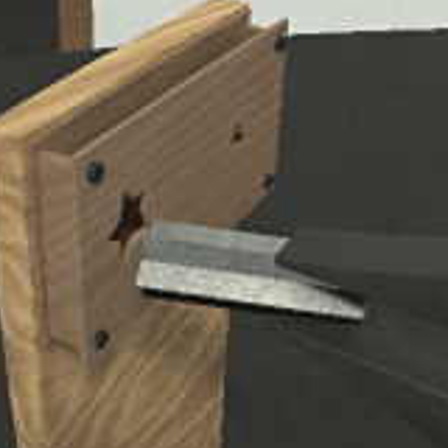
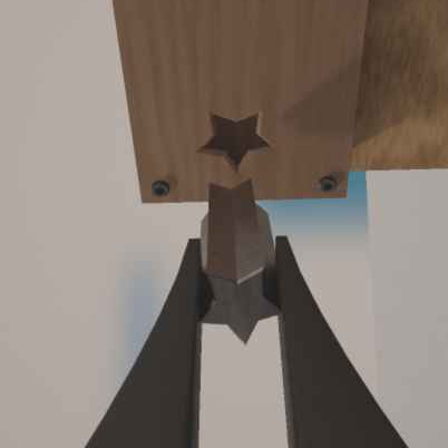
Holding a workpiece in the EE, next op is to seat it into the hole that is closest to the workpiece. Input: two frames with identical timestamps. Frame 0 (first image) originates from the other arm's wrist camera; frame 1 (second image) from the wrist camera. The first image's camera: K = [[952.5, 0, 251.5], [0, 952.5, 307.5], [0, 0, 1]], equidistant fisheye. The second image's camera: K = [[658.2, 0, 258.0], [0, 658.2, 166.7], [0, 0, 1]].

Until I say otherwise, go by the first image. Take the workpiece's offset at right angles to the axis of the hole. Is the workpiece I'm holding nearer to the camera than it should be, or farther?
It's nearer than it should be.

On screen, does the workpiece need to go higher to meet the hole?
Yes

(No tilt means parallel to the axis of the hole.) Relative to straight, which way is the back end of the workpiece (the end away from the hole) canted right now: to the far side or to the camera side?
Far side

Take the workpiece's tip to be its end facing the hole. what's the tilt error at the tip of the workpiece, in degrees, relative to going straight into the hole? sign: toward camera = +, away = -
+17°

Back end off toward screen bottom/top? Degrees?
Toward screen top, 11°

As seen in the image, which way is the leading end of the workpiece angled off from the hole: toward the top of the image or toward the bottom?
bottom

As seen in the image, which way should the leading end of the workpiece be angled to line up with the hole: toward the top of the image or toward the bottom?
top
